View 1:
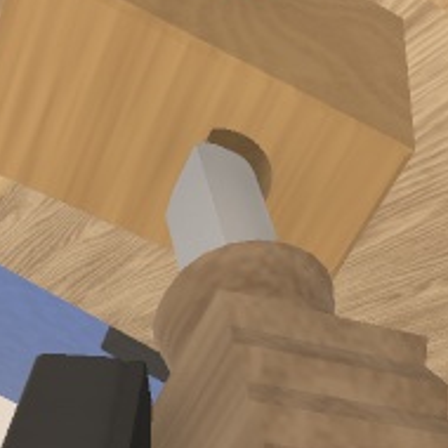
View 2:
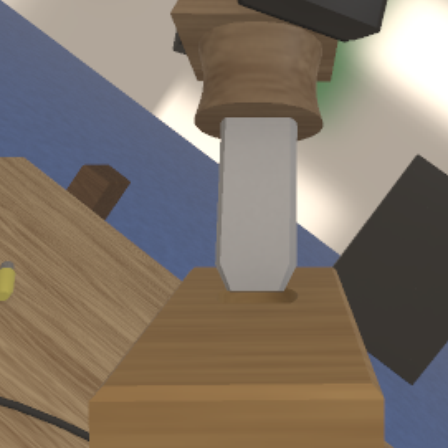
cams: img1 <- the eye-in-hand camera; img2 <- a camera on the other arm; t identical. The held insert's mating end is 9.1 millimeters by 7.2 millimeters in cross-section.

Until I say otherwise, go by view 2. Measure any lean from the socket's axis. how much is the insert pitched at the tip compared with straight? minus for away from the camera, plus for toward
+18°
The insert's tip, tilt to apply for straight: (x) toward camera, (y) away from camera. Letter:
y
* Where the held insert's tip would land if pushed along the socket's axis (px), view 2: (255, 301)
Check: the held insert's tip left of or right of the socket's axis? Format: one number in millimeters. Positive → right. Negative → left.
-0.2
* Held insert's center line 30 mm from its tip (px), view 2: (261, 46)
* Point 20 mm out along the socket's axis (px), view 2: (256, 121)
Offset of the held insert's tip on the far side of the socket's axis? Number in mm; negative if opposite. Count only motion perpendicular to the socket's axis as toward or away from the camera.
-1.9
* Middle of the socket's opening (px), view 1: (222, 175)
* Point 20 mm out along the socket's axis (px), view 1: (198, 297)
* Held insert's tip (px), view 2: (255, 291)
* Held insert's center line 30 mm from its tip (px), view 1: (272, 411)
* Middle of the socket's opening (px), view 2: (257, 295)
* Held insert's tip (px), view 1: (202, 172)
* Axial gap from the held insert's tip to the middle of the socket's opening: 1.1 mm
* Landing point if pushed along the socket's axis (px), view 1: (203, 166)
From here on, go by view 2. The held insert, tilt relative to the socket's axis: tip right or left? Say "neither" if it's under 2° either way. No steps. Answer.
neither
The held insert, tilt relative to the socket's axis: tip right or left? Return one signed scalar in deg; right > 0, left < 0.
-2
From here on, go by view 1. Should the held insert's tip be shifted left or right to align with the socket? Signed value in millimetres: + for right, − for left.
1.9
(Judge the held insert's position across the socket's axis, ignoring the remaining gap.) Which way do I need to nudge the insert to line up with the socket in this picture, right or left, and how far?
Right, 1.9 mm
